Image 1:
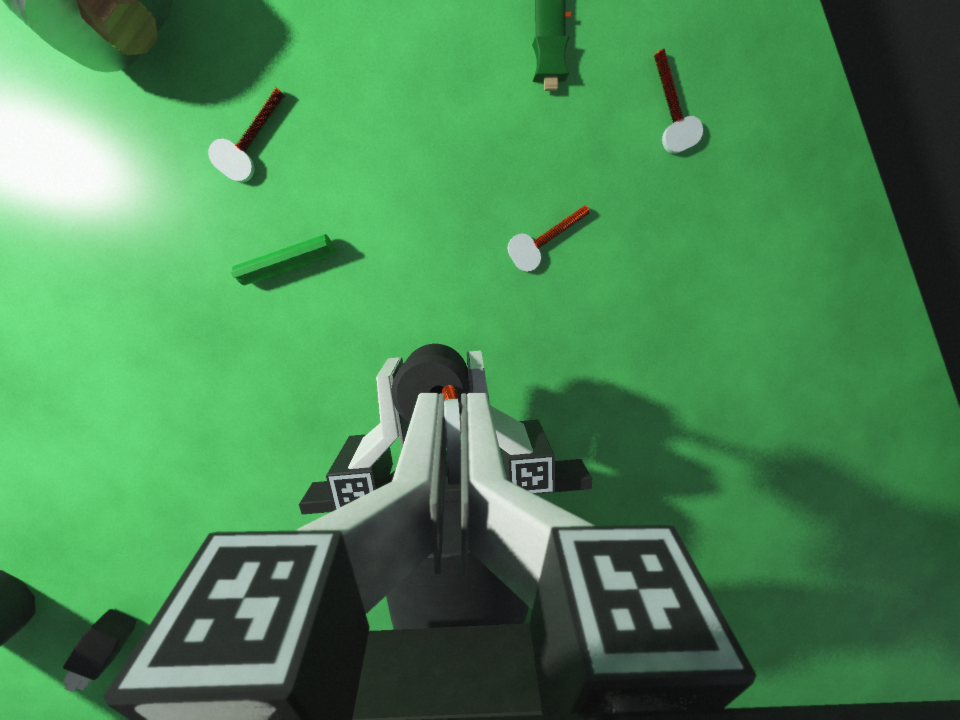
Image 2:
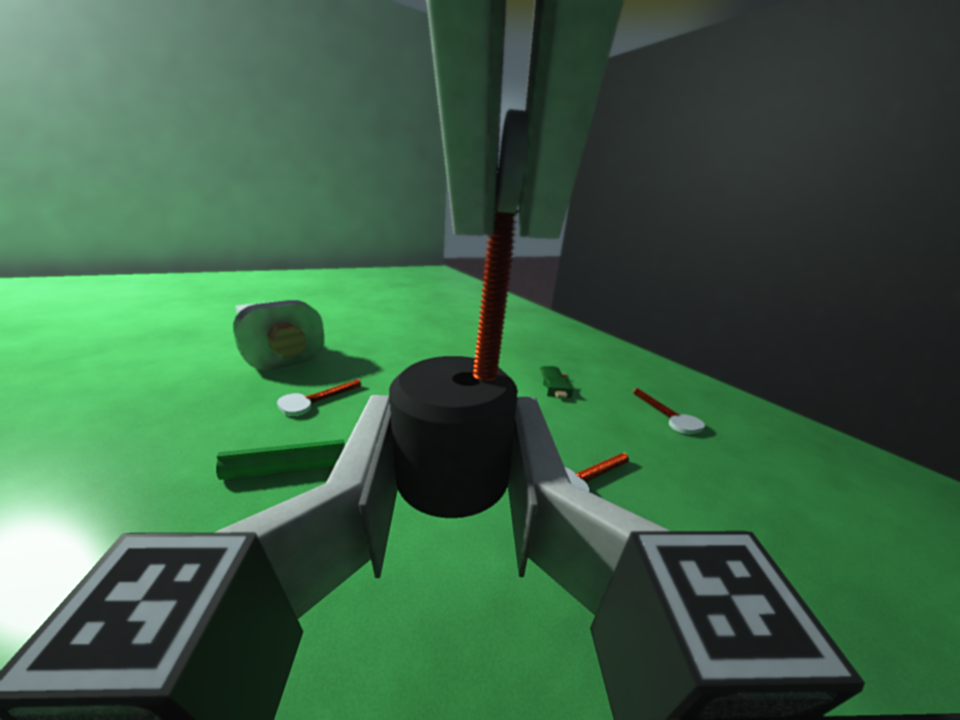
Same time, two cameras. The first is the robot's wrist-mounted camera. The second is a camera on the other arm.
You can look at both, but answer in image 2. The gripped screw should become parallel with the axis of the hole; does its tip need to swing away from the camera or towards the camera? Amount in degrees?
0°
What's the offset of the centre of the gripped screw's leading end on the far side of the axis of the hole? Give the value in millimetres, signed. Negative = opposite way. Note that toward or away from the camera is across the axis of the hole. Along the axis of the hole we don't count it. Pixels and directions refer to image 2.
+0.9
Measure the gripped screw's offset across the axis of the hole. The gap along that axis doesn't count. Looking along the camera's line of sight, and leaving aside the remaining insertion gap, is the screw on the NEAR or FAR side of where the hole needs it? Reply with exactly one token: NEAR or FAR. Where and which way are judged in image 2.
FAR
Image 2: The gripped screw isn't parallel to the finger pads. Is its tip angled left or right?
left
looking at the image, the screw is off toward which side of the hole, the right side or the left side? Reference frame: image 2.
the right side
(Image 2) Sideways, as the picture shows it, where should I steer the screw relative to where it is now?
Further left
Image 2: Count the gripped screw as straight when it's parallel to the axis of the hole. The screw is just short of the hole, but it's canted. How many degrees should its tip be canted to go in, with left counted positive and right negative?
-3°
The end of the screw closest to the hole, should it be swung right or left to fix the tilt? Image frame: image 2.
It should be swung right.
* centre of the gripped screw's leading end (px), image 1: (449, 391)
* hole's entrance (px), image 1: (438, 394)
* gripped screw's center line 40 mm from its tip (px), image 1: (453, 446)
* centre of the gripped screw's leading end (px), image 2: (485, 376)
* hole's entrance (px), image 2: (467, 378)
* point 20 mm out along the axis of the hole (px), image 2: (470, 277)
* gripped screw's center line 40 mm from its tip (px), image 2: (512, 144)
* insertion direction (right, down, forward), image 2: [-0.03, 0.91, 0.42]
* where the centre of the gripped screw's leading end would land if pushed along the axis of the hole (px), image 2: (485, 377)
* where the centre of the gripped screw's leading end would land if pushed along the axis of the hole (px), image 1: (449, 391)
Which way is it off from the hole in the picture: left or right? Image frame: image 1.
Right
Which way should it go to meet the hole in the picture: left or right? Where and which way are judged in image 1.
Left
